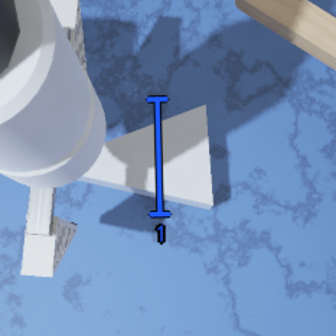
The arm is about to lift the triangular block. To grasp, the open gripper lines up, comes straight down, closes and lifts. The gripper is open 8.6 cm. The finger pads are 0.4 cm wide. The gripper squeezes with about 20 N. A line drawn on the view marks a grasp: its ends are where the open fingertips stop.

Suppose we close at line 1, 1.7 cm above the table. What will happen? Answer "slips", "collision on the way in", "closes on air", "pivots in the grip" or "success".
success
